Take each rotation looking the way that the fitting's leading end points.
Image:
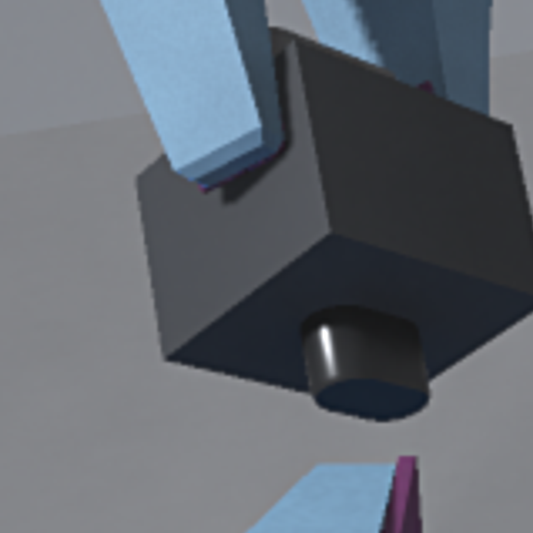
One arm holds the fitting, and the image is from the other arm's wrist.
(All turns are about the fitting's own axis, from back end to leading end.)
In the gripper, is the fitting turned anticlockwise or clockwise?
clockwise
